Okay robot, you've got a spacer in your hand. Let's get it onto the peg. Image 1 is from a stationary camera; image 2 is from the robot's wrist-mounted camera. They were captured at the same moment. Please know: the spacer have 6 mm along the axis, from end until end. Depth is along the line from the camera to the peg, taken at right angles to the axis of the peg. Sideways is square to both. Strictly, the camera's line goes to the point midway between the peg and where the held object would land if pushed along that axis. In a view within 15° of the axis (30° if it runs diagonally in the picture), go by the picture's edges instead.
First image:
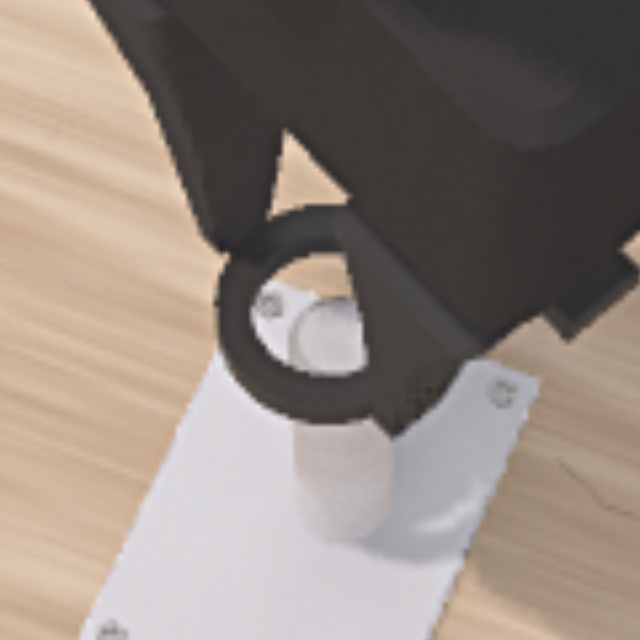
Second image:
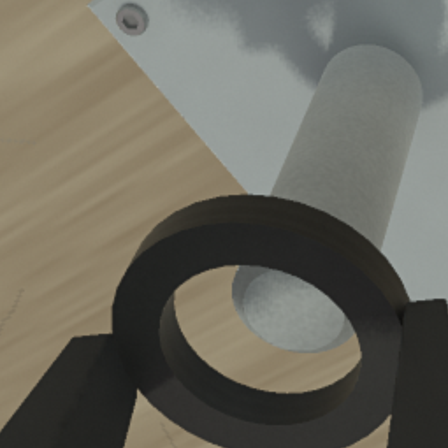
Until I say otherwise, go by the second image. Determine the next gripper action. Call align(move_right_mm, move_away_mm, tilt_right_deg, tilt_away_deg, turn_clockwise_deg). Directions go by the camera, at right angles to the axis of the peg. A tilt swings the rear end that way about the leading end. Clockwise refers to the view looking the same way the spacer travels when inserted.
align(2.2, -1.1, 0, 1, 0)
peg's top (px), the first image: [339, 338]
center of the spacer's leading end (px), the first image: [329, 323]
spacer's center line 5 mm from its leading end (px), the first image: [329, 308]
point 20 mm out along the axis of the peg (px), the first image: [337, 279]
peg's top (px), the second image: [293, 311]
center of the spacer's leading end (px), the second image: [272, 317]
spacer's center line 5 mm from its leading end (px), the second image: [263, 342]
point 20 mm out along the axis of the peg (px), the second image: [256, 415]
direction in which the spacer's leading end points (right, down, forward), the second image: [0.06, -0.62, 0.78]
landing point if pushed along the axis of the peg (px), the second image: [274, 311]
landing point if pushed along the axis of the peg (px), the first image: [329, 327]
